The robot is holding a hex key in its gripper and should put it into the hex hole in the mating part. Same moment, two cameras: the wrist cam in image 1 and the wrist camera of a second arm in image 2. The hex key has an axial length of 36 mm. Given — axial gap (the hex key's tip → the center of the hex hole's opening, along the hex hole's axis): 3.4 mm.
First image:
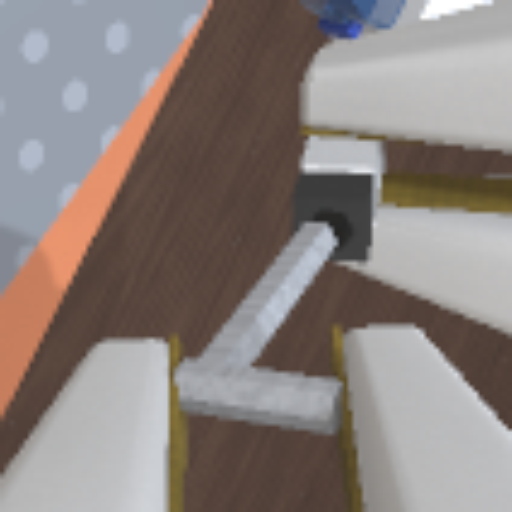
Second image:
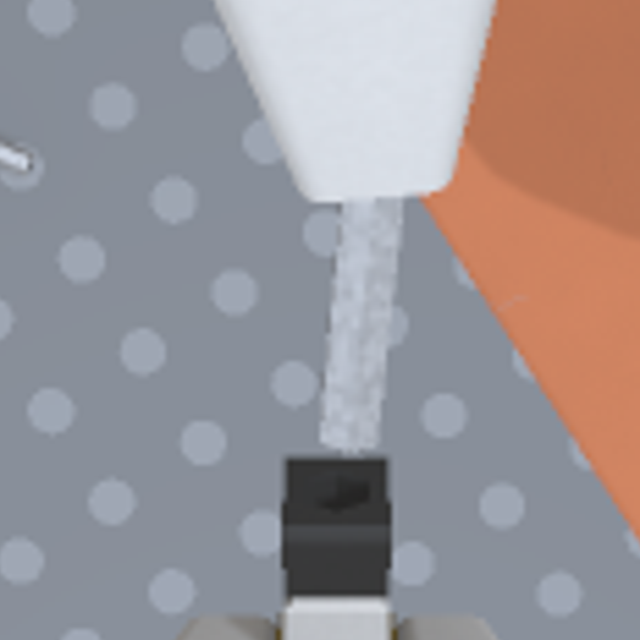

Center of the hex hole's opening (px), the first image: [330, 230]
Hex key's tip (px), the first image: [317, 238]
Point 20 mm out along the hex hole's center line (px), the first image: [309, 329]
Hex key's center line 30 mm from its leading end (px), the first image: [220, 368]
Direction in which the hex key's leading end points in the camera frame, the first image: [0.33, -0.43, 0.84]
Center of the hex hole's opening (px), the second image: [336, 490]
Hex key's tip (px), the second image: [347, 441]
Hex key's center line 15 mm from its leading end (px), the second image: [368, 233]
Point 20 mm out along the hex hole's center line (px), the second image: [336, 233]
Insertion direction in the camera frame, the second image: [0.00, 0.79, 0.61]
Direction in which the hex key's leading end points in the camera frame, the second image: [-0.09, 0.88, 0.46]
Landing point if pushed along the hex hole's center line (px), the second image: [346, 481]
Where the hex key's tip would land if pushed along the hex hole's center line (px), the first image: [320, 223]
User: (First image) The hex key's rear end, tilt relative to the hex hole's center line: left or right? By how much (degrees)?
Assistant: Left, 11°
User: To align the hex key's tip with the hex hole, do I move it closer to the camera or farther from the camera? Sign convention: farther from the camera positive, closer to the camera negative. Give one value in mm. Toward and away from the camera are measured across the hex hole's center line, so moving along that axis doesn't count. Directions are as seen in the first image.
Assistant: 0.5
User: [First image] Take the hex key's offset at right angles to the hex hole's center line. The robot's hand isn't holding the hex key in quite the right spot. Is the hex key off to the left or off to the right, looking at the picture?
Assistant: It's off to the left.
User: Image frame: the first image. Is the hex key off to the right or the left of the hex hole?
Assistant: It's off to the left.
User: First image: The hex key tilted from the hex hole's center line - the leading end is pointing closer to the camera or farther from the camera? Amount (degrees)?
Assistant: Farther, 3°
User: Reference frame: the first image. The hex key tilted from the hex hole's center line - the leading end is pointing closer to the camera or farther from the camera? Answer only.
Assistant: Farther
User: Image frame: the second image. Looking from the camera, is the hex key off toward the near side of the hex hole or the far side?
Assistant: Far side
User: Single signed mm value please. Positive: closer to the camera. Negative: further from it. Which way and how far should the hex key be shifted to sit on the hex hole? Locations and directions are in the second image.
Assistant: 1.0
